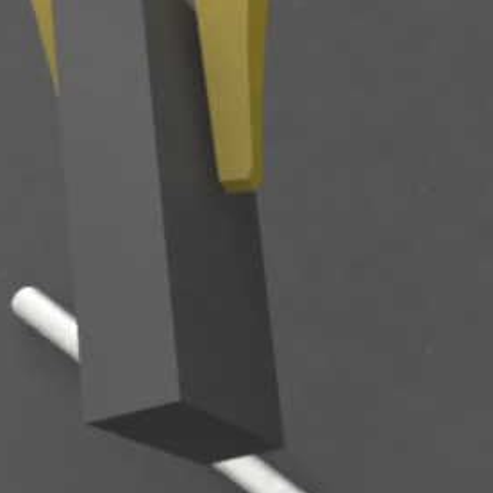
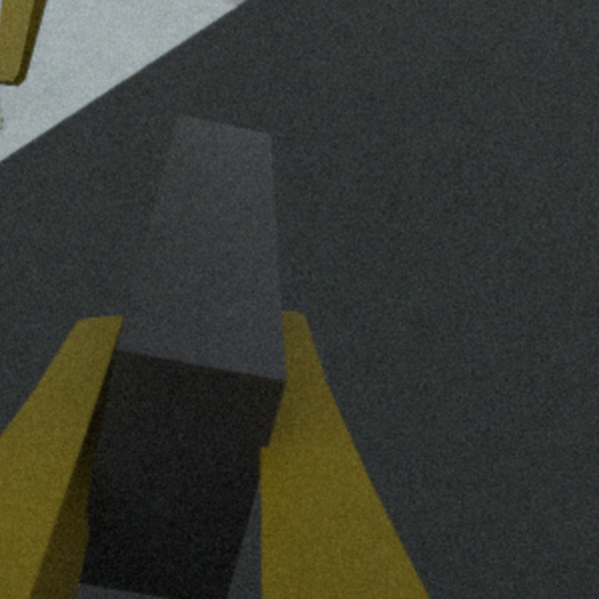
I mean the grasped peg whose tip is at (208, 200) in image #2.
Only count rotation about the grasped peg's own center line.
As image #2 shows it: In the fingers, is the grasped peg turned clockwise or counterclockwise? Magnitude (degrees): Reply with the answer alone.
14° clockwise

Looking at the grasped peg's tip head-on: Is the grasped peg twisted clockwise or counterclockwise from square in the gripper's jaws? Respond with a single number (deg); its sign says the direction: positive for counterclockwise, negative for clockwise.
14

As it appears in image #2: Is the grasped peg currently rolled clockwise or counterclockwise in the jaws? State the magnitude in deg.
14° clockwise

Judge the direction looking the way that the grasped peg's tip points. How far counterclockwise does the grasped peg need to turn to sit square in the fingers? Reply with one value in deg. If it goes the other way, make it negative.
14
